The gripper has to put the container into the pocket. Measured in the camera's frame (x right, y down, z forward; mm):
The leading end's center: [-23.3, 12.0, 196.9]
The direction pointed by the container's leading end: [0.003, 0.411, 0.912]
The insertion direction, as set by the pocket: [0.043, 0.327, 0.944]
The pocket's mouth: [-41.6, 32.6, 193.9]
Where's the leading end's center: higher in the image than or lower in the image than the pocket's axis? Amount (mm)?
20.5 mm higher

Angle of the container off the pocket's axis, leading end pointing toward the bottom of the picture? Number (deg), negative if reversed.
5

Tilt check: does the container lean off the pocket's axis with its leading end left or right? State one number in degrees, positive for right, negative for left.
-2

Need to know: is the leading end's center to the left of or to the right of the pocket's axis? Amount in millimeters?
18.4 mm right
